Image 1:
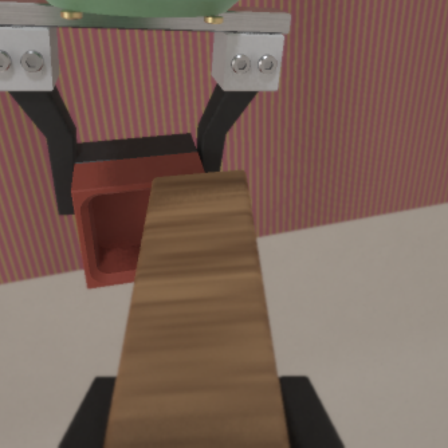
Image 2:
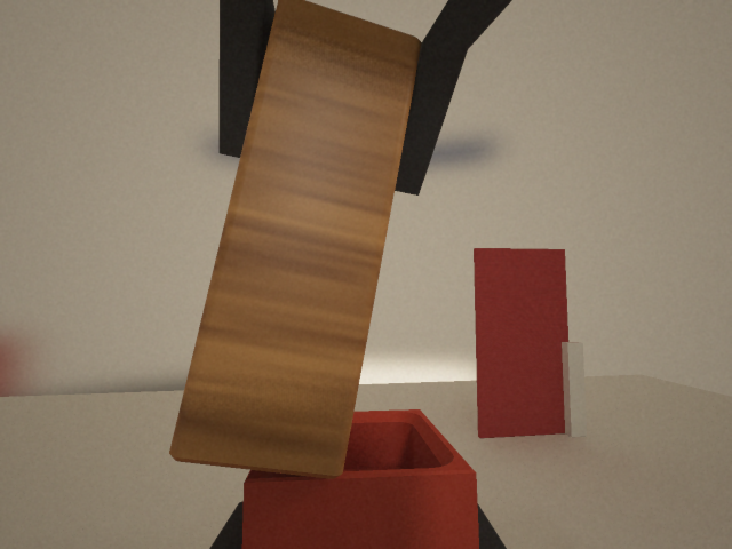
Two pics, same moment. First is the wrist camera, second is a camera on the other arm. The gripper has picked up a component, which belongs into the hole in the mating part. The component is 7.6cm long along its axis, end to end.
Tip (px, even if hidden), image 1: [203, 209]
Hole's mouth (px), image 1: [144, 235]
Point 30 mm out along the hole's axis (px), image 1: [153, 322]
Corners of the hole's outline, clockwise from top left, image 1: [86, 200], [194, 188], [194, 265], [97, 280]
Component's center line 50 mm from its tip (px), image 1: [203, 382]
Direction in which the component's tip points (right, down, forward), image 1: [-0.01, -0.45, 0.89]
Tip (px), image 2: [263, 440]
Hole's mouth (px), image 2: [355, 435]
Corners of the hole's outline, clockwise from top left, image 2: [290, 416], [410, 413], [447, 462], [270, 469]
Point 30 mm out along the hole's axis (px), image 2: [354, 291]
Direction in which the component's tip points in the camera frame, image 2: [-0.19, 0.97, -0.12]
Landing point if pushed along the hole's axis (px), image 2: [263, 456]
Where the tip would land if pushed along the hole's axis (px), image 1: [201, 203]
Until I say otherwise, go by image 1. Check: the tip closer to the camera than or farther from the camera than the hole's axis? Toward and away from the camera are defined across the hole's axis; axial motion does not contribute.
Closer
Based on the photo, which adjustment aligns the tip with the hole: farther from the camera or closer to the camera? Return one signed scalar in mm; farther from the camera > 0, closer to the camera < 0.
7.0
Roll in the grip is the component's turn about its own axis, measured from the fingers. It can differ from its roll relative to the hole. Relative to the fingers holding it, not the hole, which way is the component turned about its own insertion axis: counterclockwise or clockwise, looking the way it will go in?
Counterclockwise
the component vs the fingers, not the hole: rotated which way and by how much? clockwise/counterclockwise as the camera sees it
counterclockwise, 6°
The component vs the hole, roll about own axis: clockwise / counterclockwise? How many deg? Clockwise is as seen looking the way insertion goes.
Counterclockwise, 6 degrees
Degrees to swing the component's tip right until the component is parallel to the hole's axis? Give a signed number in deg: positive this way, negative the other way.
-11
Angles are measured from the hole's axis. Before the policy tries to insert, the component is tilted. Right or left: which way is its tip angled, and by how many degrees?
Right, 11 degrees
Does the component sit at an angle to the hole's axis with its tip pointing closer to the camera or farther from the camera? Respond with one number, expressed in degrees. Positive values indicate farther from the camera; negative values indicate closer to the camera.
1
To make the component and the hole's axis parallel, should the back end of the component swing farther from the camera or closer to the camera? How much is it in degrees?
Farther, 1 degree
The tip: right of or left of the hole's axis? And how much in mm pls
Right, 18.3 mm
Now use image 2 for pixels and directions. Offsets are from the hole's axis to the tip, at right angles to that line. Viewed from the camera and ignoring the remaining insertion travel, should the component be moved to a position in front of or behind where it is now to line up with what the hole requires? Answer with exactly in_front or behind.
behind
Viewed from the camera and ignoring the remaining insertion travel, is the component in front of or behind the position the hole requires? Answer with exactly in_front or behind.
in_front
